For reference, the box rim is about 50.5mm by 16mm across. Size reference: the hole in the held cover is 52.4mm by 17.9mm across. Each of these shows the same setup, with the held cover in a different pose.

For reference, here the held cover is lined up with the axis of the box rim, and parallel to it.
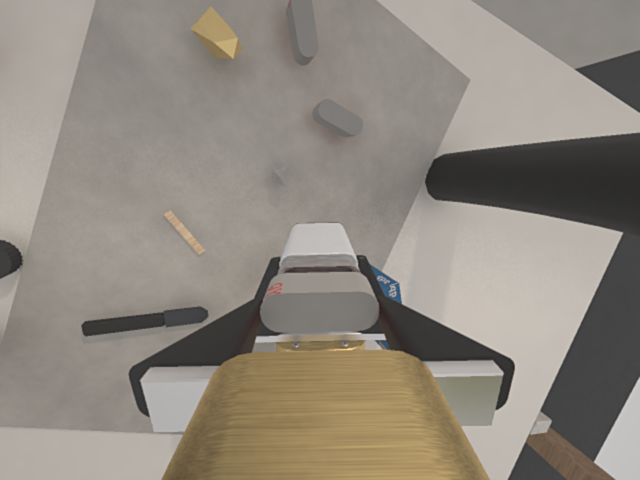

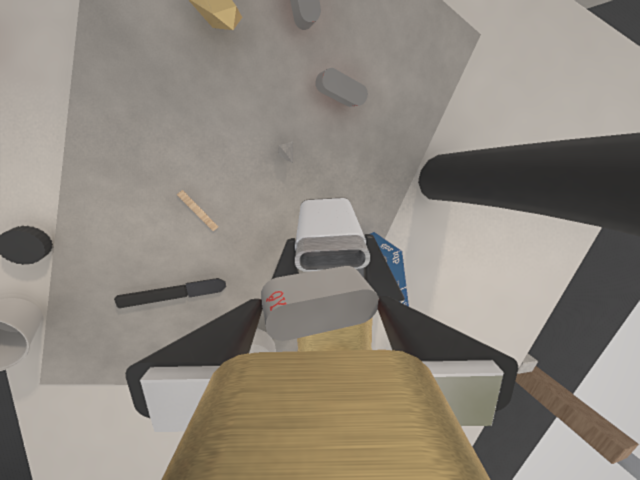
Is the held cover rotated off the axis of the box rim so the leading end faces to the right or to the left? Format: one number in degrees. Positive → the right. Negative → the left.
-15

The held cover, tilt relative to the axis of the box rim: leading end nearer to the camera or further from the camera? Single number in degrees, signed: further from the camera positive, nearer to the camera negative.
0

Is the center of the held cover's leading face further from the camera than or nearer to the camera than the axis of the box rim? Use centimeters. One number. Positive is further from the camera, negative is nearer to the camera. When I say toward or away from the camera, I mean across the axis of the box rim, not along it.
-0.4

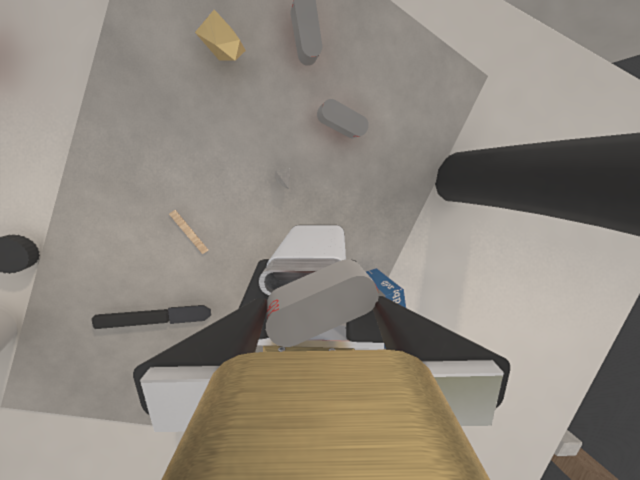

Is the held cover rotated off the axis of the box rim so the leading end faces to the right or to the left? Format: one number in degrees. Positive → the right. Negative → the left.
-12

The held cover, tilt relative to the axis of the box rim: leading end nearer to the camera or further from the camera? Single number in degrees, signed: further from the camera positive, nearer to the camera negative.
4

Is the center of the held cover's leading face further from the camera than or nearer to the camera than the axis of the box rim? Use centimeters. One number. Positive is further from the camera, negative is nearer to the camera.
-0.2

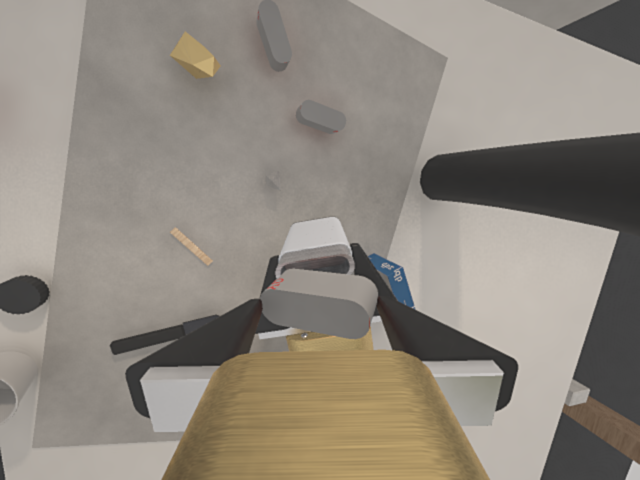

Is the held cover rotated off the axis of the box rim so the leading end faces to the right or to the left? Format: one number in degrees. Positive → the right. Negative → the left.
21

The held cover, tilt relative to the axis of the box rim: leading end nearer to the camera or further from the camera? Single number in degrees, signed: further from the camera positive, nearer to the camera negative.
-4

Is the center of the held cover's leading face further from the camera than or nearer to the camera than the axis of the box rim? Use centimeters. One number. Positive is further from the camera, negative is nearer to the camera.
0.1

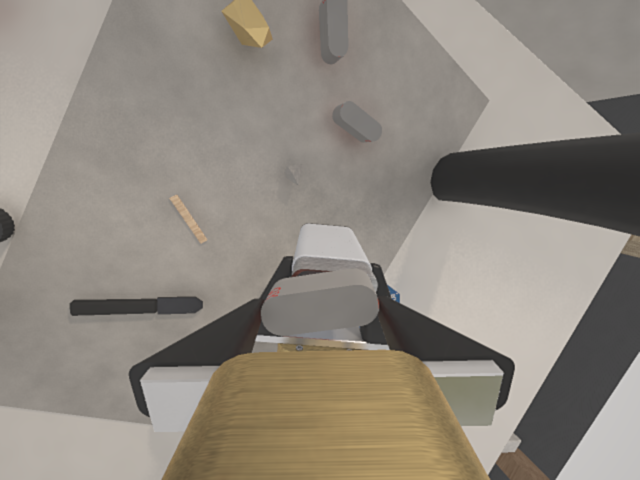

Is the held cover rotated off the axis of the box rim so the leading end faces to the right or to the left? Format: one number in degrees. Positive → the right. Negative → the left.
3

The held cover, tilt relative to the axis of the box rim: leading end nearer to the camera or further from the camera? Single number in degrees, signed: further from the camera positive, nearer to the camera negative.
4

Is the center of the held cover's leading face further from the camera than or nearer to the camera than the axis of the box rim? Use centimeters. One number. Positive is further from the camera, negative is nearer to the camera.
-0.1

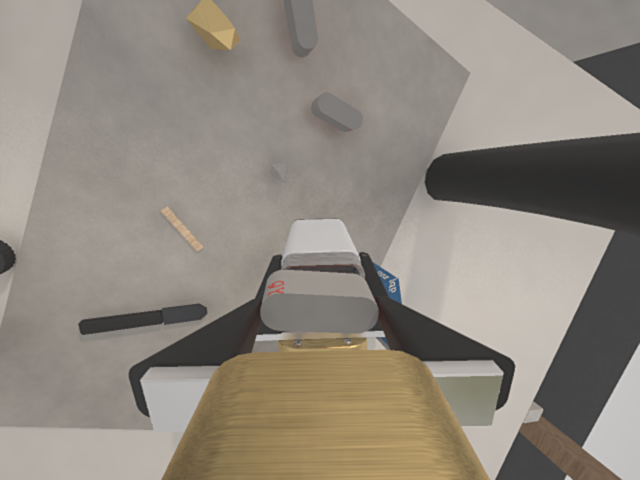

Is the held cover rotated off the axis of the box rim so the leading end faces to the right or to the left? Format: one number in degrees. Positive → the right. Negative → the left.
-2

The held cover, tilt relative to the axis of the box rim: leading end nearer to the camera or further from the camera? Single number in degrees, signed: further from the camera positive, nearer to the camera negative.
-3

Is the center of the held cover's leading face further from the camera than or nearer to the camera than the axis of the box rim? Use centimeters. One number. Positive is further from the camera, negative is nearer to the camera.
0.0

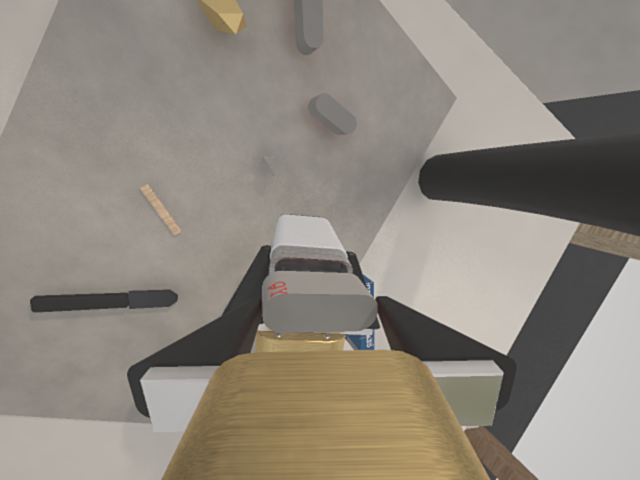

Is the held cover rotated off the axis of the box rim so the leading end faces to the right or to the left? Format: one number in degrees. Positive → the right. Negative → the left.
-6

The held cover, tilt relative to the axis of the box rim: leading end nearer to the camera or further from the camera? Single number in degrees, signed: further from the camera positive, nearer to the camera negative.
-3

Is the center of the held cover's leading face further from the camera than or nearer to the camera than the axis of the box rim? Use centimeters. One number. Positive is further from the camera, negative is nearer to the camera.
0.3

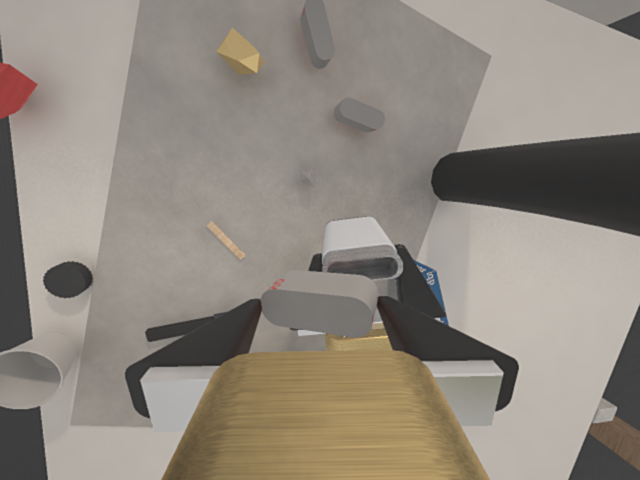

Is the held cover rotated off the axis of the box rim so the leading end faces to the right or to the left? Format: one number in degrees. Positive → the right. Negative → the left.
15
